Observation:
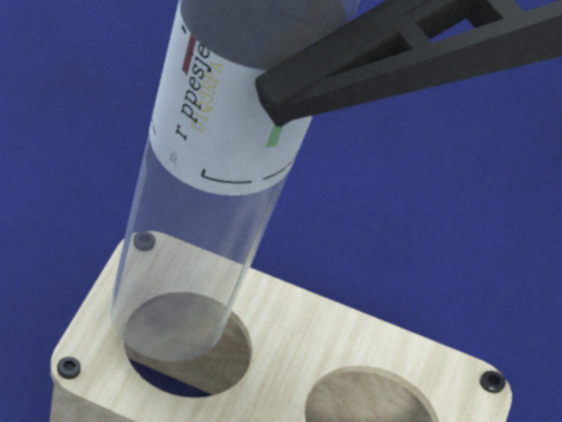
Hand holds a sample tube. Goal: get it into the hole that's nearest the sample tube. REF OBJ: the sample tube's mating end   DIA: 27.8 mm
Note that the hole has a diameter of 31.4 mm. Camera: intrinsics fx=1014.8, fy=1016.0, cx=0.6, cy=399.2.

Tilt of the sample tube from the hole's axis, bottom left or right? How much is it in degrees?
left, 2 degrees
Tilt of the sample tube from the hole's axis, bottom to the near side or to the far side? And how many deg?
far side, 1 degree
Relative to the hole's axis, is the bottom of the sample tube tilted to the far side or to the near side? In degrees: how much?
far side, 1 degree
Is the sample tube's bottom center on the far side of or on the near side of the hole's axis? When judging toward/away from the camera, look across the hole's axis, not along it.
far side
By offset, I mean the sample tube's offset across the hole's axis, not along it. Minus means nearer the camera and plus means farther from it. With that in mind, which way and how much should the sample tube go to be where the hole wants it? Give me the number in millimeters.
-1.3 mm
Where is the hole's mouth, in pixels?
(187, 343)
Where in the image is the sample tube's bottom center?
(166, 314)
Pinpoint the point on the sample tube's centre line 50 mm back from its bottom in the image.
(212, 169)
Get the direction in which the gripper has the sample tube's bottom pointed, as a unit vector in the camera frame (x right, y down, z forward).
[-0.04, 0.50, 0.87]
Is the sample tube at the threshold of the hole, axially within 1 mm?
no
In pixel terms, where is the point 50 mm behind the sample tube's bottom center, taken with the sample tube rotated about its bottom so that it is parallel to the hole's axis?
(205, 164)
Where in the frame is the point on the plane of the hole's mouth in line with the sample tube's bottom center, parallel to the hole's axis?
(161, 331)
